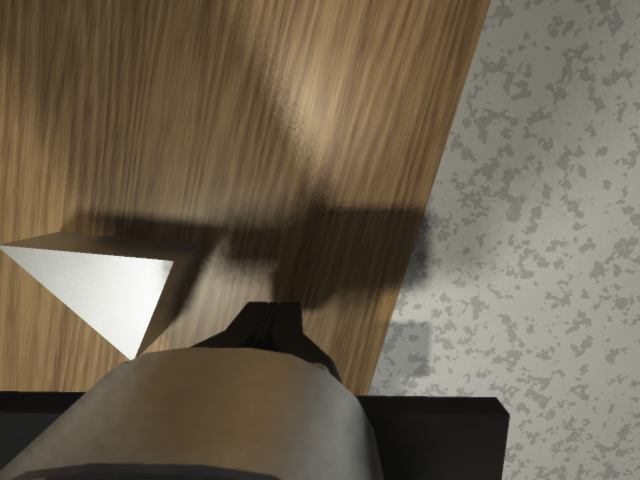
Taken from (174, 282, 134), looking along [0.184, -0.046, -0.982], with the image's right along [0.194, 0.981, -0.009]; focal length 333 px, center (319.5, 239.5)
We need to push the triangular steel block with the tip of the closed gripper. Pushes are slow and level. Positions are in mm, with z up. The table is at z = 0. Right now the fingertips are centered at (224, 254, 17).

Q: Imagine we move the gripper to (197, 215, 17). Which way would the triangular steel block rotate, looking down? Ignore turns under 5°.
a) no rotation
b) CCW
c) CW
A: b

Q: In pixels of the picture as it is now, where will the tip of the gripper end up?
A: (156, 274)

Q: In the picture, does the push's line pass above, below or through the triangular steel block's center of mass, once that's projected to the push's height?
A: Above it

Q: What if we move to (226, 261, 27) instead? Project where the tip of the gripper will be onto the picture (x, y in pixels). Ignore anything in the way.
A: (291, 335)

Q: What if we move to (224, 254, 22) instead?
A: (272, 328)
